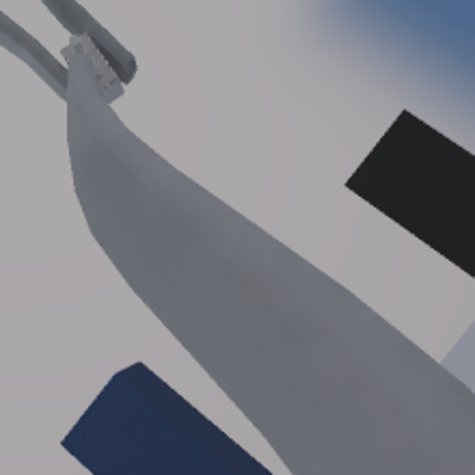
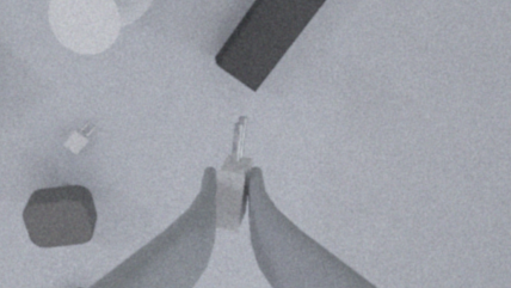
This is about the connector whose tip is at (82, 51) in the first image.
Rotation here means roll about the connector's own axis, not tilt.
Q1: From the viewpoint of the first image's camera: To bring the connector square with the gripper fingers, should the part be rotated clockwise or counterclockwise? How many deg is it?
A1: Counterclockwise, 11°
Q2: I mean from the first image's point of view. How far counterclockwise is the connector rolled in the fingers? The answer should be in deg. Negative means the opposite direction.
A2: -11
